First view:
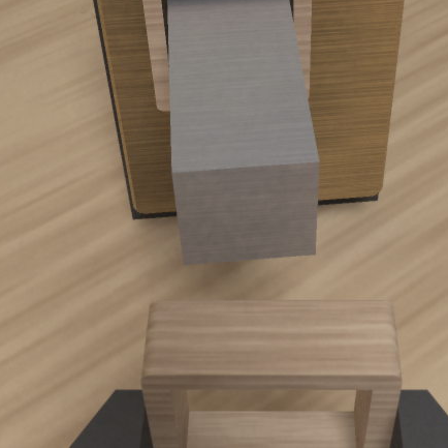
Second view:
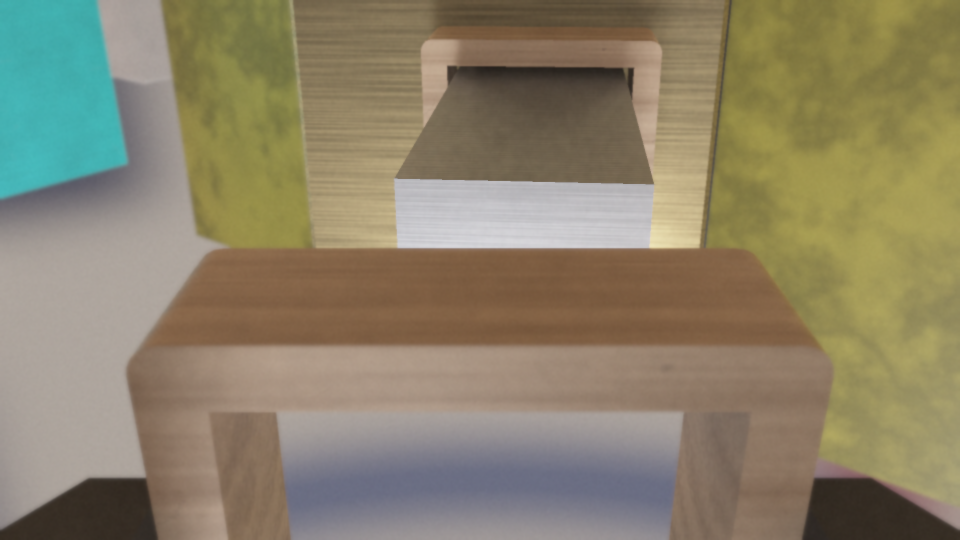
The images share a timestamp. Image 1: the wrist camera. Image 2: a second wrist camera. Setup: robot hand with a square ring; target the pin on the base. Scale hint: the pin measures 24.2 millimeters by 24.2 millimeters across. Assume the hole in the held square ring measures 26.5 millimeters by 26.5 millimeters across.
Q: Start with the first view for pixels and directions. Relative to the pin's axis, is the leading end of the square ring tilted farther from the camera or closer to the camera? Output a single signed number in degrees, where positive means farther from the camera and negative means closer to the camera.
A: 1
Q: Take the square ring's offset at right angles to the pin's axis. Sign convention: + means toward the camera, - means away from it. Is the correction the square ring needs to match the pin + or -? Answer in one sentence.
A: The correction is +.
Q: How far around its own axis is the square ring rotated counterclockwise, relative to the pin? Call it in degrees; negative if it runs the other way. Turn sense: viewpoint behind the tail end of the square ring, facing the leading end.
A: -1
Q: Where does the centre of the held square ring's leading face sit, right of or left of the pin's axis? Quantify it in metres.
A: Right, 0.0012 m
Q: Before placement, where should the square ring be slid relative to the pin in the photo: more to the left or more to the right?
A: It should be slid more to the left.
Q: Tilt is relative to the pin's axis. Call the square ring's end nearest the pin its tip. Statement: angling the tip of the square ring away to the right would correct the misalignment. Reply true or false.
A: false
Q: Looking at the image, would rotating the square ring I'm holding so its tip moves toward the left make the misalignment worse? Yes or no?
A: No
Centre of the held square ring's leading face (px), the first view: (271, 366)
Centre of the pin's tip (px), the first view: (248, 216)
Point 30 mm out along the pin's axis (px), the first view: (263, 366)
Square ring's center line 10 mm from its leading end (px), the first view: (271, 426)
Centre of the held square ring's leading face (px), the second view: (479, 476)
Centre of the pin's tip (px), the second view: (521, 298)
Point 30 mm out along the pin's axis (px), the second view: (497, 494)
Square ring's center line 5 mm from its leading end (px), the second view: (479, 527)
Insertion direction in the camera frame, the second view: [0.10, -0.41, 0.91]
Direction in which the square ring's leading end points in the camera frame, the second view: [0.00, -0.42, 0.91]
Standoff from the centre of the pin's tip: 0.0294 m
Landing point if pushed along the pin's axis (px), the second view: (508, 289)
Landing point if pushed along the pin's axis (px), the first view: (255, 219)
